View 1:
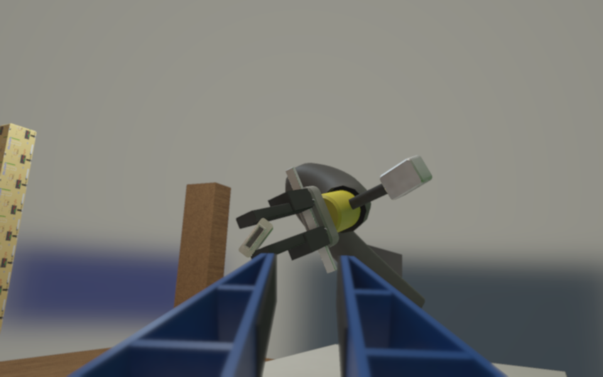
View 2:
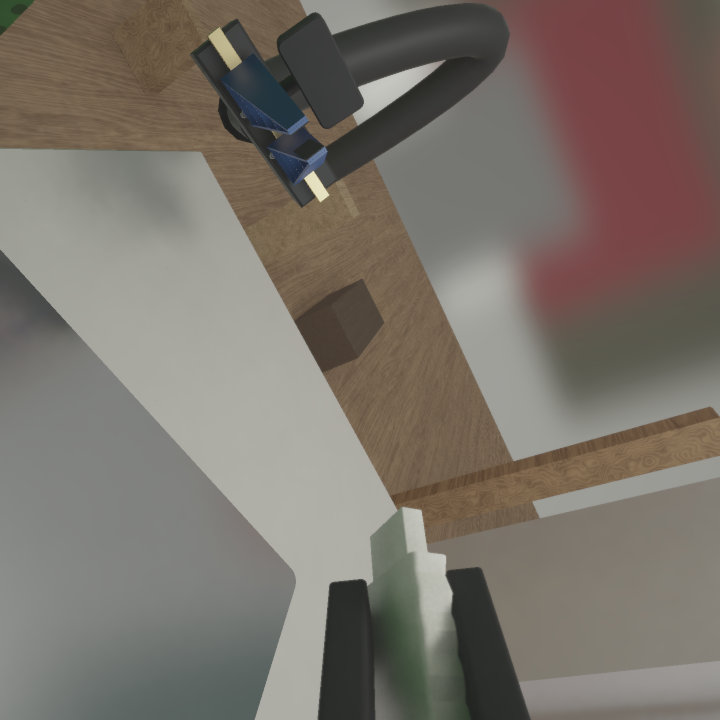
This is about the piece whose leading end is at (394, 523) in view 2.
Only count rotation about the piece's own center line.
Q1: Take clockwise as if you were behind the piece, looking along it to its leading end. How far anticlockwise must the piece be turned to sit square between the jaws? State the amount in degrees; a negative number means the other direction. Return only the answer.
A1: 31
